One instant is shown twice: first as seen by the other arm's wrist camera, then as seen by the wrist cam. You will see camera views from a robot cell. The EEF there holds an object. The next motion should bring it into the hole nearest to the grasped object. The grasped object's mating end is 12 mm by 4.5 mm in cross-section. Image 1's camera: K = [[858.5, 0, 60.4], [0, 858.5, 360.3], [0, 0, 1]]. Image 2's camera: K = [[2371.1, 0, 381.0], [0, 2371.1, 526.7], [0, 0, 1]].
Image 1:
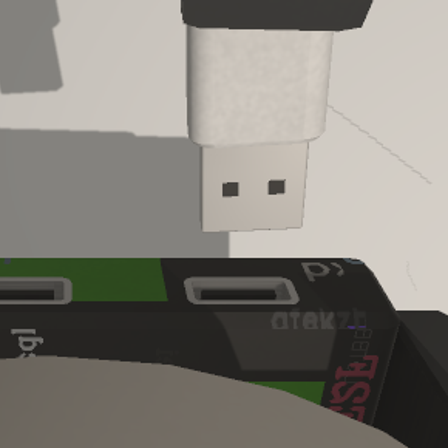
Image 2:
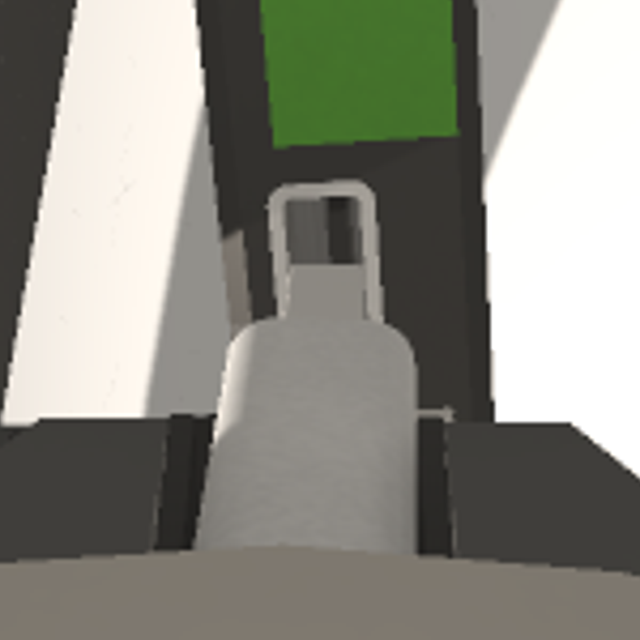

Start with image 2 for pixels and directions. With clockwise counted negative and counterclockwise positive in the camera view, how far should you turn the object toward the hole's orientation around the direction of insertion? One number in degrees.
+5°
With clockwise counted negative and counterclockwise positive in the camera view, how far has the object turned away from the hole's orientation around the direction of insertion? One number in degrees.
-5°
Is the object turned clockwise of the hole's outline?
Yes.
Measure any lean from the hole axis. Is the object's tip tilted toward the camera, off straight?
No.
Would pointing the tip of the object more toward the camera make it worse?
No
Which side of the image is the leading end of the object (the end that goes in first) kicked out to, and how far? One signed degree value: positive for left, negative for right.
-2°
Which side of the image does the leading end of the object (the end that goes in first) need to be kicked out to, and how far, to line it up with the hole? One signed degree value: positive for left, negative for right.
2°
